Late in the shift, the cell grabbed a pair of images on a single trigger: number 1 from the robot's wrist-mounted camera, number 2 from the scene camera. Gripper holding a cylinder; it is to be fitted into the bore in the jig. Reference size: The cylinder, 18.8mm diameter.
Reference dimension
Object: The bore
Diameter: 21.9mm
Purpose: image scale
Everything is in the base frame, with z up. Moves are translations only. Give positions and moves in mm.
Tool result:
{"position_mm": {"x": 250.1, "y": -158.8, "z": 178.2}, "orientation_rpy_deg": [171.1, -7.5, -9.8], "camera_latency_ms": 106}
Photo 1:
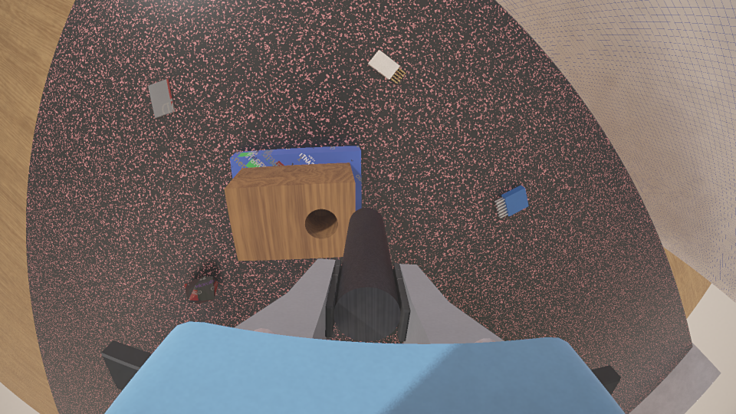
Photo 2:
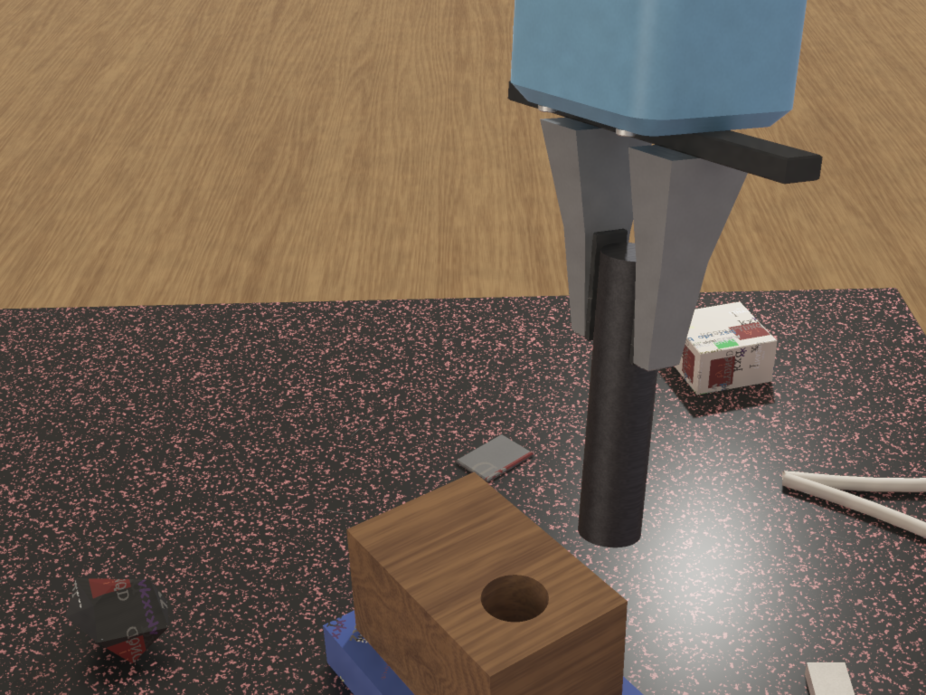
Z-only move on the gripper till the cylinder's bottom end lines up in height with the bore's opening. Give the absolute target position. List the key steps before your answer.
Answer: Now at {"x": 250.1, "y": -158.8, "z": 178.2}
Move by {"x": 0.0, "y": 0.0, "z": -36.1}
x: 250.1 + 0.0 = 250.1
y: -158.8 + 0.0 = -158.8
z: 178.2 - 36.1 = 142.1
So: {"x": 250.1, "y": -158.8, "z": 142.1}

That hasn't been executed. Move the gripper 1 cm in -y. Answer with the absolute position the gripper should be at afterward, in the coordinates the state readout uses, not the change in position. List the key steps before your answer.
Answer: Now at {"x": 250.1, "y": -158.8, "z": 178.2}
Move by {"x": 0.0, "y": -10.0, "z": 0.0}
x: 250.1 + 0.0 = 250.1
y: -158.8 - 10.0 = -168.8
z: 178.2 + 0.0 = 178.2
So: {"x": 250.1, "y": -168.8, "z": 178.2}
